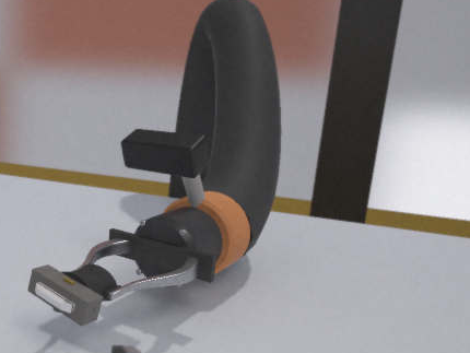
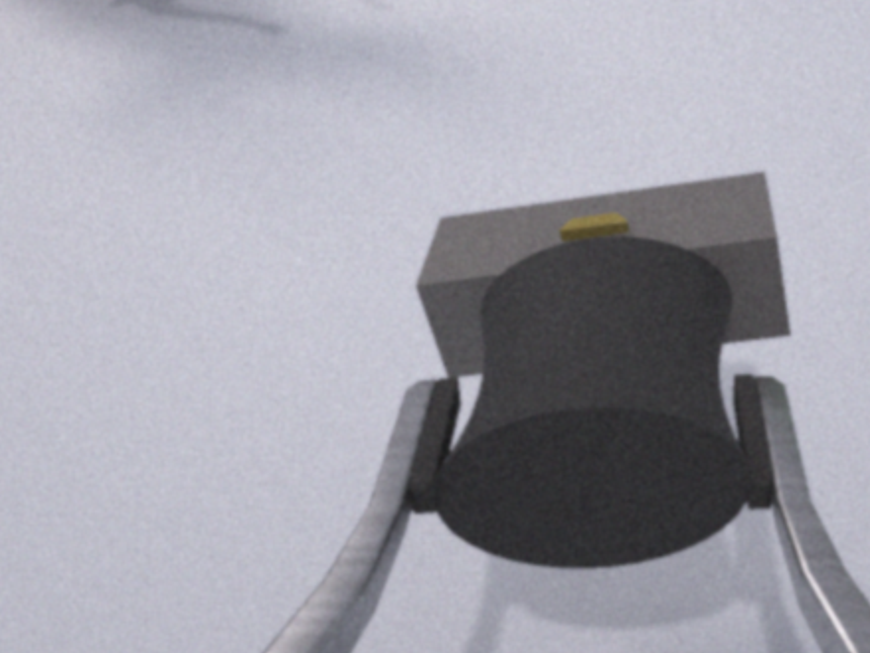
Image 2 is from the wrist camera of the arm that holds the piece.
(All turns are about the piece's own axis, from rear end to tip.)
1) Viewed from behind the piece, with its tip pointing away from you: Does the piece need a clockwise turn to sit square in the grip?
Yes

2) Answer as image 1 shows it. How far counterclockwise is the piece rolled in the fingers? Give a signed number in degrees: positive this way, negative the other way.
-9.8

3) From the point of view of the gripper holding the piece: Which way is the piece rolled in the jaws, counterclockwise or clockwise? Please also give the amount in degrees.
9.8° counterclockwise

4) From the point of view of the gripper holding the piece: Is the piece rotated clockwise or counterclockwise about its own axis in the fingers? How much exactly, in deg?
9.8° counterclockwise
